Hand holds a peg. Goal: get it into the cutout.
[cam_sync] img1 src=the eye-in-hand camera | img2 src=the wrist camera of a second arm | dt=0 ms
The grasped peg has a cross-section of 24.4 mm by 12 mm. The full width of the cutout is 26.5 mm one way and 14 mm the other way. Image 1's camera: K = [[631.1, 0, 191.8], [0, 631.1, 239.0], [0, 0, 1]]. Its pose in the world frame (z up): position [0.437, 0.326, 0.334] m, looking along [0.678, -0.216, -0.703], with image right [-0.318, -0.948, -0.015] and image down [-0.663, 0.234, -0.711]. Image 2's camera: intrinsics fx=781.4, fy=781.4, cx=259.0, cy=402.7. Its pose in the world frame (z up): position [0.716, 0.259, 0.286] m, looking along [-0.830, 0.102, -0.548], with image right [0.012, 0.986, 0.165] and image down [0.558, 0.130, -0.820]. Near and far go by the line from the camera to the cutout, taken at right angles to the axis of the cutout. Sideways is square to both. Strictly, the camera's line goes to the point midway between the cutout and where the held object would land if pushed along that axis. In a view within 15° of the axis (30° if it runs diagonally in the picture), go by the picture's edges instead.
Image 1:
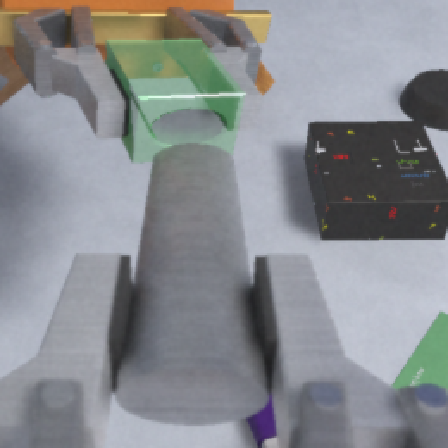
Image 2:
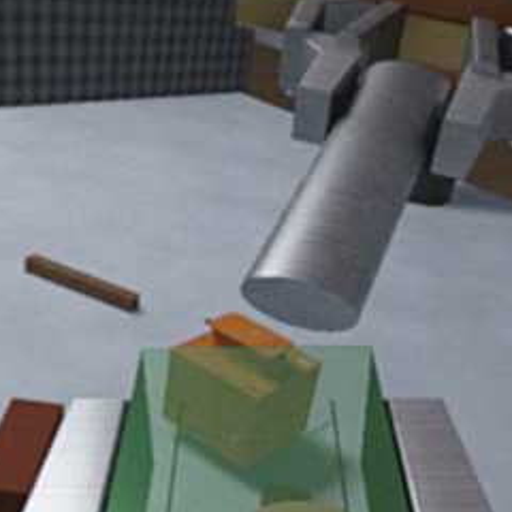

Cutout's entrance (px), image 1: [188, 129]
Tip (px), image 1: [193, 162]
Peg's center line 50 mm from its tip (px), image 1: [192, 244]
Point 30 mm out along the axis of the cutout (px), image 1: [219, 179]
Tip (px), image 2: [298, 304]
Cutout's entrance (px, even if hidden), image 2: [257, 406]
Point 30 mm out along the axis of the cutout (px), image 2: [256, 318]
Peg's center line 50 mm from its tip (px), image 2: [362, 174]
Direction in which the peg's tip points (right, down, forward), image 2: [-0.34, 0.69, -0.64]
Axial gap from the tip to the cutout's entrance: 26.9 mm
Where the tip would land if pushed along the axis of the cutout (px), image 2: [305, 383]
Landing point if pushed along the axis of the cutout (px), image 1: [167, 117]
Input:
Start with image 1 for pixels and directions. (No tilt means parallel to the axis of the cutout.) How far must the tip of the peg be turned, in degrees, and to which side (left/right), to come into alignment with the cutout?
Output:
11 degrees, left
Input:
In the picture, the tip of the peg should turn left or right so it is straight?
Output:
left
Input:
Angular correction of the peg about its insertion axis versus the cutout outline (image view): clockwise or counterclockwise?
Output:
clockwise
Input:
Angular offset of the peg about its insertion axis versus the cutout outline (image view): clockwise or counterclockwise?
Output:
counterclockwise
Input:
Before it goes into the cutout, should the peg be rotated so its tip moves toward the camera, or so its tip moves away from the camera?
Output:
It should be rotated so its tip moves toward the camera.
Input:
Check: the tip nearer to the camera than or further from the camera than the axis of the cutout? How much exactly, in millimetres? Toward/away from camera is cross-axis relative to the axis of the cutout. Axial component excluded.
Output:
Nearer, 8.5 mm
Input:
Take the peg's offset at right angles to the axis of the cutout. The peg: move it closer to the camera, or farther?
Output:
Farther
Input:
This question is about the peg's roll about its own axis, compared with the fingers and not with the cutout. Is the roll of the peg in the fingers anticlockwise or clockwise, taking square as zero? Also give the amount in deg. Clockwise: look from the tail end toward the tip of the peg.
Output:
0°
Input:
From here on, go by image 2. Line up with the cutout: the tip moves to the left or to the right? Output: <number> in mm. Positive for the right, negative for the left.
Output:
-8.3
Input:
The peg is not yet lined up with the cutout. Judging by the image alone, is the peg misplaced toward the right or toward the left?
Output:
Toward the right
